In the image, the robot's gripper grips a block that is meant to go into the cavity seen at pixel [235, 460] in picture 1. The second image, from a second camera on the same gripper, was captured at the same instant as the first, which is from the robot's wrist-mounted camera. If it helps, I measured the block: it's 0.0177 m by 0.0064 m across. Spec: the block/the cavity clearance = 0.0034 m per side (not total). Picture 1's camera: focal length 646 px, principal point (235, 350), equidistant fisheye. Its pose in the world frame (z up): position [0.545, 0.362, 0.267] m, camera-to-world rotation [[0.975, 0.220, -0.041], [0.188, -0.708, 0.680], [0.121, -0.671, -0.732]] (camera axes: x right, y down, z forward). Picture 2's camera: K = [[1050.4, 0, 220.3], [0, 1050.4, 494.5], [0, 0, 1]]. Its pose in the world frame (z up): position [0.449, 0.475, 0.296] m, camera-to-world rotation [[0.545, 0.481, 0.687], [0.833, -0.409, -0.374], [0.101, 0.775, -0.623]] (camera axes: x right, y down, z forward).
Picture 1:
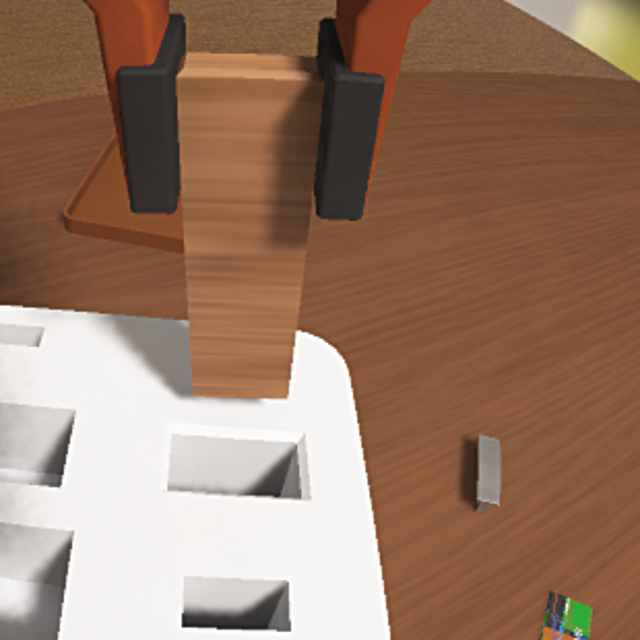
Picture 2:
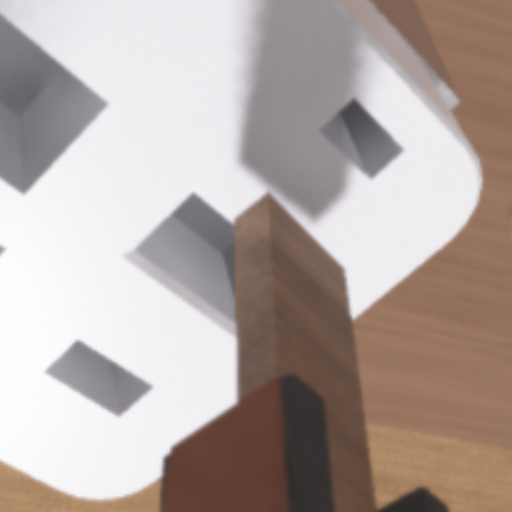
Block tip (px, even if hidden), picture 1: (240, 387)
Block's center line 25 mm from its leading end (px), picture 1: (243, 293)
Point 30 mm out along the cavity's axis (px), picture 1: (259, 342)
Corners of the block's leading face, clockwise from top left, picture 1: (199, 375), (282, 378), (283, 398), (197, 395)
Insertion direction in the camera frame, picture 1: [-0.12, 0.72, 0.68]
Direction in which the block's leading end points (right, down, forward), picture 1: [-0.01, 0.65, 0.76]
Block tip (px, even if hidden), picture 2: (290, 240)
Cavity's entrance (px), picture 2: (220, 269)
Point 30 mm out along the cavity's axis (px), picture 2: (254, 400)
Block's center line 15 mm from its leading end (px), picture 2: (295, 304)
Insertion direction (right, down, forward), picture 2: [-0.15, -0.74, 0.66]
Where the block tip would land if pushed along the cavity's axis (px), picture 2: (282, 215)
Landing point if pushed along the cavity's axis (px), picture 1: (236, 409)

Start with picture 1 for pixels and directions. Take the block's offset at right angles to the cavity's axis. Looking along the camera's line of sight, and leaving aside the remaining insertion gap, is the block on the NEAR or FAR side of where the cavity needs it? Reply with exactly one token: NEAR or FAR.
FAR

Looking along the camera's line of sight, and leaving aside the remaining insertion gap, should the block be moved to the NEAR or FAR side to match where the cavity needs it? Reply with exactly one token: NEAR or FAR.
NEAR

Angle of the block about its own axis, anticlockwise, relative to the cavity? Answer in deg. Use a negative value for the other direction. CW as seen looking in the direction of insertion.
-2

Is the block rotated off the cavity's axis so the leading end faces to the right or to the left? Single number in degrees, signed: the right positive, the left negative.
5

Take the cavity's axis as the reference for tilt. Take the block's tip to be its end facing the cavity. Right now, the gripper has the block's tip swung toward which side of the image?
Right

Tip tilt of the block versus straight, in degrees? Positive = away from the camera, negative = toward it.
+7°

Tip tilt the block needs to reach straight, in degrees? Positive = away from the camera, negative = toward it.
-7°

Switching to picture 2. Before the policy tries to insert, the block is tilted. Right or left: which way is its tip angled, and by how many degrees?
Right, 8 degrees
